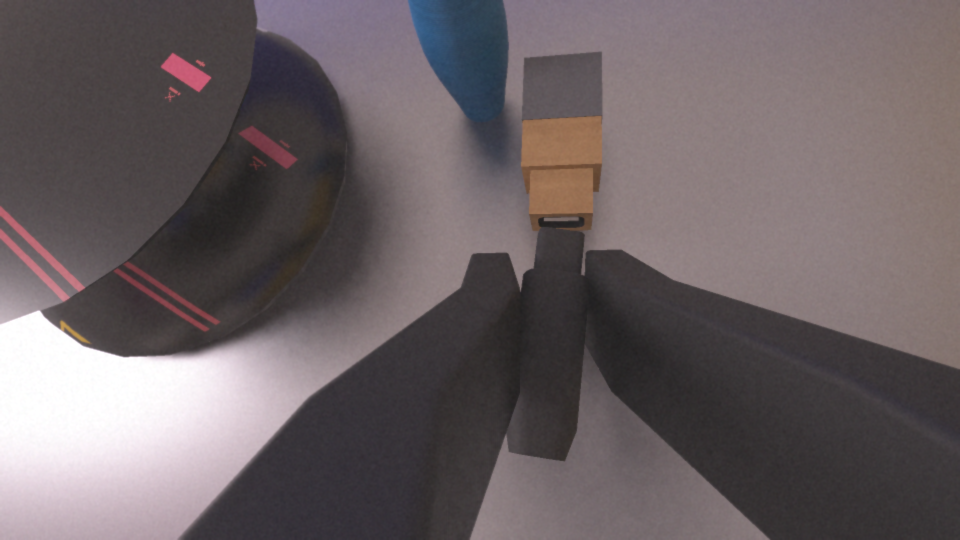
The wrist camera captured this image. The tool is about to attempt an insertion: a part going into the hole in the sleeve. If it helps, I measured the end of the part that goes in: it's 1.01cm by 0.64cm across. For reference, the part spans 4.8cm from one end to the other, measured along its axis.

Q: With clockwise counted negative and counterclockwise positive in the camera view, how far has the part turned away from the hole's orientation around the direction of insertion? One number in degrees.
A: -11°

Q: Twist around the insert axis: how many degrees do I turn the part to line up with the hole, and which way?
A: 11°, counterclockwise

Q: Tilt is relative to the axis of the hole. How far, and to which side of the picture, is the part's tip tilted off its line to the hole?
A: 5° to the right

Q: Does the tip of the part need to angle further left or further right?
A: Further left

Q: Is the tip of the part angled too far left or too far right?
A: Too far right

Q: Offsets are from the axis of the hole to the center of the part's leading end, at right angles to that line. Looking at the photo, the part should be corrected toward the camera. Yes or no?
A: No

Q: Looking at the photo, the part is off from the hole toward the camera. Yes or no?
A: Yes

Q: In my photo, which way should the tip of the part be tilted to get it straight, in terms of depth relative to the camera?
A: Toward the camera

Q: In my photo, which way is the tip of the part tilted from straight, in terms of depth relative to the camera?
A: Away from the camera
